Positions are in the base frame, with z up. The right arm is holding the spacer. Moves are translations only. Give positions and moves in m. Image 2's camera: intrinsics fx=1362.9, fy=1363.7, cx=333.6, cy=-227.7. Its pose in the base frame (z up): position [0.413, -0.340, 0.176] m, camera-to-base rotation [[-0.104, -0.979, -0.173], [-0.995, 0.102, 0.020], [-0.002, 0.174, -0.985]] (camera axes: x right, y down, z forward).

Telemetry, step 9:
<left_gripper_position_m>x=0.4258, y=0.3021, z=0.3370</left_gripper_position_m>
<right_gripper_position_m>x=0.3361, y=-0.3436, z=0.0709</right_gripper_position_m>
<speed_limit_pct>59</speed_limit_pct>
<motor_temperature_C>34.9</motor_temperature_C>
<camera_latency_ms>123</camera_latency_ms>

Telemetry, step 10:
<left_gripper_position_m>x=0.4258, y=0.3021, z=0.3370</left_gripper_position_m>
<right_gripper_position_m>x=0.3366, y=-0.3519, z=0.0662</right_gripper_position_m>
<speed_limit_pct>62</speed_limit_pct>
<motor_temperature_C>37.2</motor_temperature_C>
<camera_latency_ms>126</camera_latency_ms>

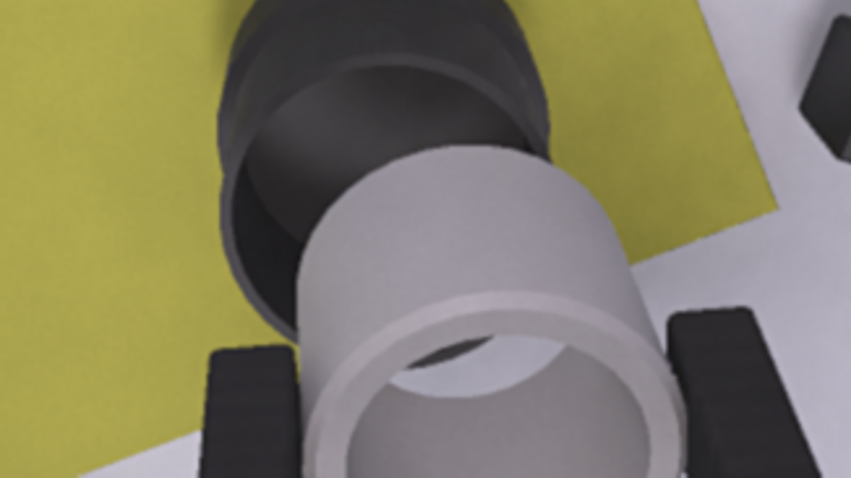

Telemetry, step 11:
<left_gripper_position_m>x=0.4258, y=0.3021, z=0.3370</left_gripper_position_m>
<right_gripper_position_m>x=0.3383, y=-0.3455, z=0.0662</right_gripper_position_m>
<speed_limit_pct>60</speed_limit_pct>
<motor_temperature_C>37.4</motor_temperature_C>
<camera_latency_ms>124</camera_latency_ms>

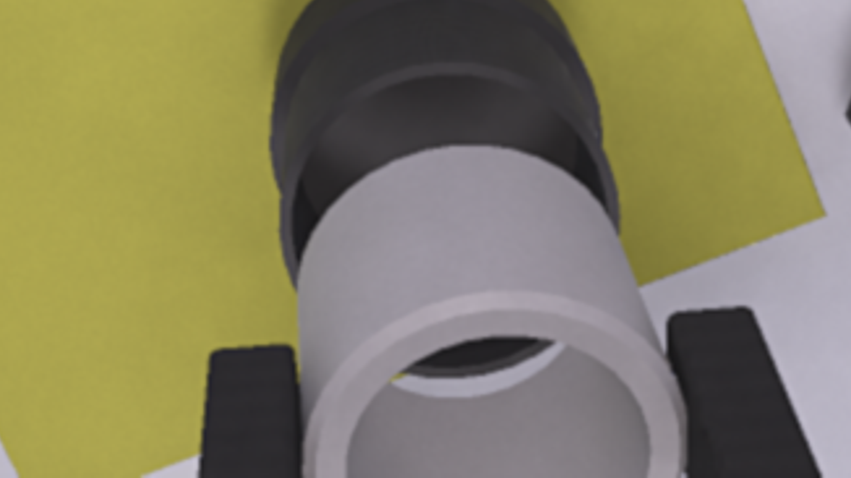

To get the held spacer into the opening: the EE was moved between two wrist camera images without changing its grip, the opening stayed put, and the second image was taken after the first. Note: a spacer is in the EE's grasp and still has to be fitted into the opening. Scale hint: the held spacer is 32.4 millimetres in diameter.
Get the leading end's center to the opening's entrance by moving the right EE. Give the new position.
x=0.3382, y=-0.3454, z=0.0529
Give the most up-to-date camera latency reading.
124 ms
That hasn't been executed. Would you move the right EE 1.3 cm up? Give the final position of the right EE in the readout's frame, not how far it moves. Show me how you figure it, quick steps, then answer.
Now at x=0.3383, y=-0.3455, z=0.0662
Move by x=0.0000, y=0.0000, z=0.0130
x: 0.3383 + 0.0000 = 0.3383
y: -0.3455 + 0.0000 = -0.3455
z: 0.0662 + 0.0130 = 0.0792
=> x=0.3383, y=-0.3455, z=0.0792
